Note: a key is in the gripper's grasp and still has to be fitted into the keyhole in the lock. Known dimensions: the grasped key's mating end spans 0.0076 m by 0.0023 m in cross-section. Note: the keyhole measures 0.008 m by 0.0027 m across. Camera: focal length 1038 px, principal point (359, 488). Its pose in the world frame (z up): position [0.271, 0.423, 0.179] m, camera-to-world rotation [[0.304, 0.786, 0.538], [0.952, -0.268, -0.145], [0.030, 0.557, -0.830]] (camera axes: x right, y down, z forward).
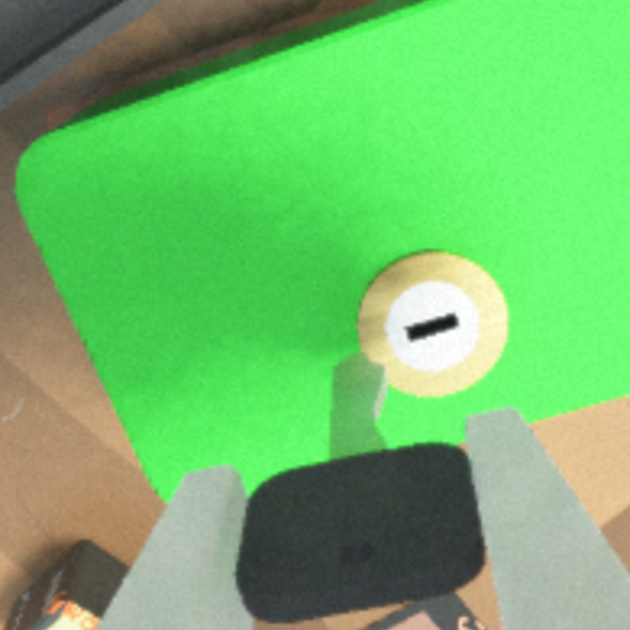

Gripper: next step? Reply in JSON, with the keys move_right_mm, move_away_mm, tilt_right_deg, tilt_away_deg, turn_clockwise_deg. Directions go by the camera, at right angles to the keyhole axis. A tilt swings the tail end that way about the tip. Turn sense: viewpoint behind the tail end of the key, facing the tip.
{"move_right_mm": 11.0, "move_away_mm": -2.8, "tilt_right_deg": 0, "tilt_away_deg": -3, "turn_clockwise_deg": -5}
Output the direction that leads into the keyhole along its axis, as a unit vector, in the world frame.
[0.10, 0.00, -1.00]
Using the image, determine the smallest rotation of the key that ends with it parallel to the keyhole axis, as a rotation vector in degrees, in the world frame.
[-1, -3, 0]
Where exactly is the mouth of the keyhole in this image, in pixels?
(432, 327)
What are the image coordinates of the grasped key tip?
(360, 359)
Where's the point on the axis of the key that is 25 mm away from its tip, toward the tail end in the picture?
(360, 441)
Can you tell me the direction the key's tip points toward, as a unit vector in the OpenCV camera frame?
[0.00, -0.52, 0.86]
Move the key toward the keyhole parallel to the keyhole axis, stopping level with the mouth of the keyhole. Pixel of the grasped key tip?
(360, 351)
